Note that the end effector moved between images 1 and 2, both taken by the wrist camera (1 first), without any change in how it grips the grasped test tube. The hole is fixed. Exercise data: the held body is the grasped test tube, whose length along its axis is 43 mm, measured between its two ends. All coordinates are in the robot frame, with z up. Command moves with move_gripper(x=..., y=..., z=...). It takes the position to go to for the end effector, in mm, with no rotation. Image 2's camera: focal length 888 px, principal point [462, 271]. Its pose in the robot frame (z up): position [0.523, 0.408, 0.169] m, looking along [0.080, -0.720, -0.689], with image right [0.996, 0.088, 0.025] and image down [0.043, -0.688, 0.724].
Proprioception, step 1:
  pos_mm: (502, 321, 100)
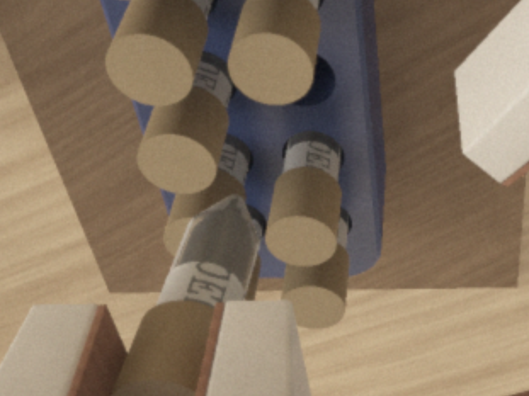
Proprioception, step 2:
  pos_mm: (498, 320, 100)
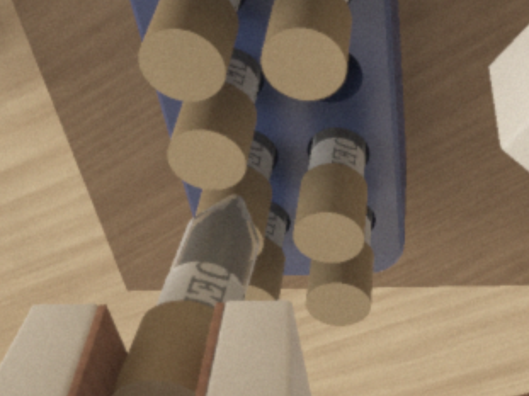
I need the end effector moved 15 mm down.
move_gripper(x=498, y=320, z=85)
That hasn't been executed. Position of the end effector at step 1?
(502, 321, 100)
